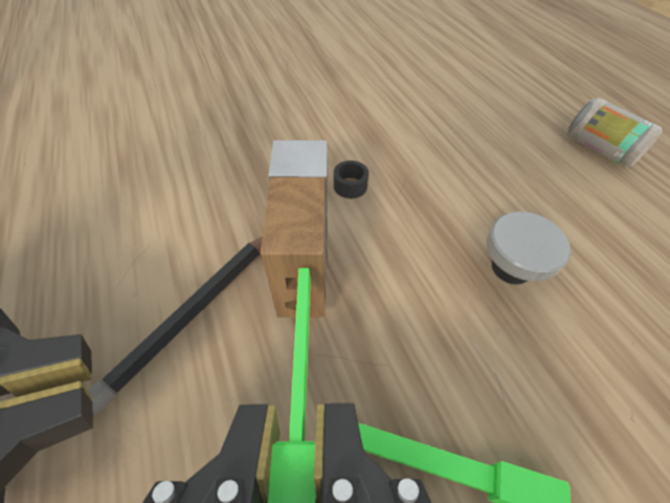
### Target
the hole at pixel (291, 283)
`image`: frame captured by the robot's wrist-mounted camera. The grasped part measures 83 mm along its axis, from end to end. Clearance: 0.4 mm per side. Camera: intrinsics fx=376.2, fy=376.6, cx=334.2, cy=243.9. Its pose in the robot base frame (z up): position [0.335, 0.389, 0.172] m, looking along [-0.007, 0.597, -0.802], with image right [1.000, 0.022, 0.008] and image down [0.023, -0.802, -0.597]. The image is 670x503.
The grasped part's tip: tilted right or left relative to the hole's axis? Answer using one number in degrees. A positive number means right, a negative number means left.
0

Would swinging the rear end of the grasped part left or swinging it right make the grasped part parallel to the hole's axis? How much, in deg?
0°

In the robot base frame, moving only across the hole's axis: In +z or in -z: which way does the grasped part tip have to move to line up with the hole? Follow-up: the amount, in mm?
-z, 12.1 mm

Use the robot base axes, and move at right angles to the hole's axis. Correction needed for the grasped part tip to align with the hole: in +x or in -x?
-x

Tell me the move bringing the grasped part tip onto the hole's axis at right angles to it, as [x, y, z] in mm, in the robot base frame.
[-6.4, -0.2, -12.1]

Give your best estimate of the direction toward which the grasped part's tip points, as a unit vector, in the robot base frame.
[-0.03, 1.00, 0.03]

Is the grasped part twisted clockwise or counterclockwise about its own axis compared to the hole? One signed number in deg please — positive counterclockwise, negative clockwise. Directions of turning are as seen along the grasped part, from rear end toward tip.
2

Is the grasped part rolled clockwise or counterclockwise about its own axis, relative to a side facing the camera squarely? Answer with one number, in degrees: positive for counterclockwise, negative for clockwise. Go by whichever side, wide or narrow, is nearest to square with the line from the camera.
7

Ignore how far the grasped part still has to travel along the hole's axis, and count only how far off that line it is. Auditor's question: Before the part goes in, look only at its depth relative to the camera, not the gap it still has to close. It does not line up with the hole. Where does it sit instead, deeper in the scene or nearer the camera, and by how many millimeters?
Nearer the camera, 12.7 mm

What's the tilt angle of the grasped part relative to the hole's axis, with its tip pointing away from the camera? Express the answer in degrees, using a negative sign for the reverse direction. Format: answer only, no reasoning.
-2

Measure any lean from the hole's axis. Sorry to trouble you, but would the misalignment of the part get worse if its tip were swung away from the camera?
No

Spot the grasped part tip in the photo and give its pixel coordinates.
(304, 273)

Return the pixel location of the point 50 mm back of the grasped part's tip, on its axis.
(298, 417)

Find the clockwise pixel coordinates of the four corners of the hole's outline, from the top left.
(284, 277), (295, 277), (297, 289), (286, 289)

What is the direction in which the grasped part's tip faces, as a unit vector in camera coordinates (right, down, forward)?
[-0.01, -0.82, 0.57]

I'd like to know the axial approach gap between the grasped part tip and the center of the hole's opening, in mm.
2.6 mm

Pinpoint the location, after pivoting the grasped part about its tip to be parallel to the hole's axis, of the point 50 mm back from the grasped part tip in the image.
(298, 416)

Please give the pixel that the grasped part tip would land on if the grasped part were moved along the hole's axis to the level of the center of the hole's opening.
(305, 267)
